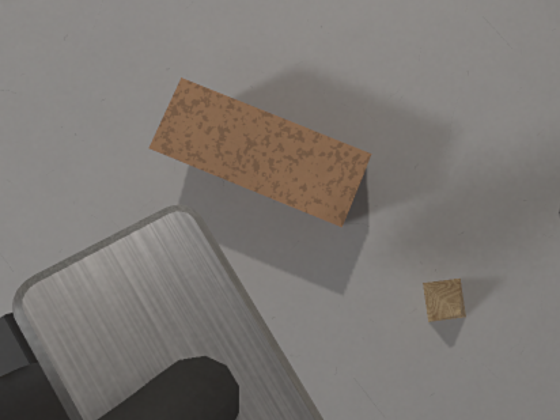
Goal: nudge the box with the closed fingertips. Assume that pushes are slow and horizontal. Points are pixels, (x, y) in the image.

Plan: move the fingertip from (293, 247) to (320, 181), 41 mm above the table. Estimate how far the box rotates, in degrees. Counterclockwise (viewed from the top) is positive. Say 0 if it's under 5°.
34
